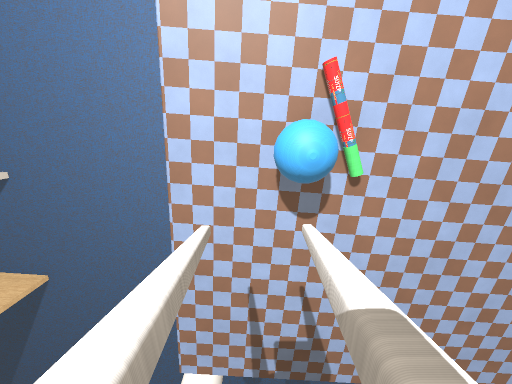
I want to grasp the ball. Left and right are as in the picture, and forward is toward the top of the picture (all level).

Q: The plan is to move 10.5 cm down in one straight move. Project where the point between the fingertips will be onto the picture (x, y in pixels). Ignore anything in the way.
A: (256, 189)

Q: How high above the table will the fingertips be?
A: 2.8 cm

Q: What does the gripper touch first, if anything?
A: Nothing
